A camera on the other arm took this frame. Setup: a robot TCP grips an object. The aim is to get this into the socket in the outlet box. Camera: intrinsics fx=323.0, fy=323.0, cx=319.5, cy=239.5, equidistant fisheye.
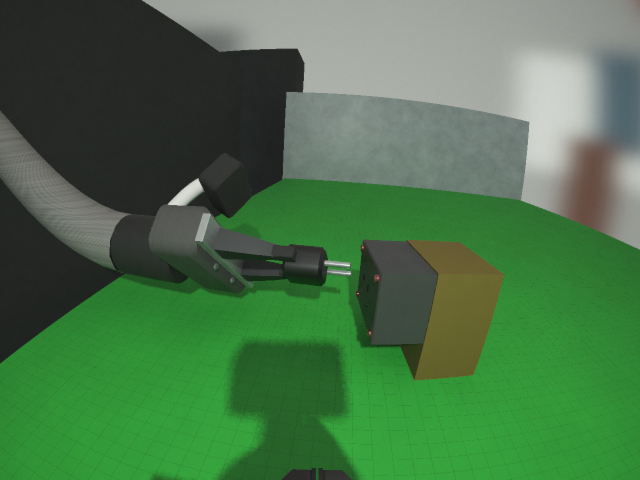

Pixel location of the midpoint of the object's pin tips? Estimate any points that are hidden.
[351, 270]
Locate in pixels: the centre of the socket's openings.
[365, 282]
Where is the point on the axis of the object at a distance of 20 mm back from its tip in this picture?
[323, 267]
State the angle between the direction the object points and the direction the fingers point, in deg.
0
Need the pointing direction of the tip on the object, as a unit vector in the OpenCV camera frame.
[0.98, 0.09, -0.16]
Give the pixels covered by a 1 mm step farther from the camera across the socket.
0.3
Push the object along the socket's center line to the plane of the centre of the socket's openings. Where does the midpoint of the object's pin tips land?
[365, 270]
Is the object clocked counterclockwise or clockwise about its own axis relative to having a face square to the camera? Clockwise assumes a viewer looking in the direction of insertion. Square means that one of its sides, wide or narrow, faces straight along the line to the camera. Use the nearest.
Counterclockwise
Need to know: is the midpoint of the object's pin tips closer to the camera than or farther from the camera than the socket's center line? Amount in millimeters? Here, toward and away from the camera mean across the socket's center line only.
Hard to tell from this view: somewhere between 4.0 mm closer and 13.0 mm farther. I'd look again from closer, or from another side.
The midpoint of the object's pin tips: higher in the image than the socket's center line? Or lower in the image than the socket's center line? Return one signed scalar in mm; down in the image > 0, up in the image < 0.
-8.6
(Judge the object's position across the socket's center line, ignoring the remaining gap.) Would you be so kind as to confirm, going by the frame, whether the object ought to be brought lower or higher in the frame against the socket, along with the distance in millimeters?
Lower, 8.6 mm
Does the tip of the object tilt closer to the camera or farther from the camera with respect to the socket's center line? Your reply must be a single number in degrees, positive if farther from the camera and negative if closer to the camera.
-11
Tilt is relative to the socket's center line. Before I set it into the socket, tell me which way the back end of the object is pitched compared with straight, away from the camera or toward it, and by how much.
Away from the camera by 11°
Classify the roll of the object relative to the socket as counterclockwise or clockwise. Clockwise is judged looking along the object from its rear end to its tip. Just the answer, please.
Counterclockwise
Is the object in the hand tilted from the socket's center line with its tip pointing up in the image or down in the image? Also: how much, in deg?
4° down
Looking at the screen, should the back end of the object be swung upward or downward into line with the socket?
downward
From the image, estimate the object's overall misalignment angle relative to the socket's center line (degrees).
12
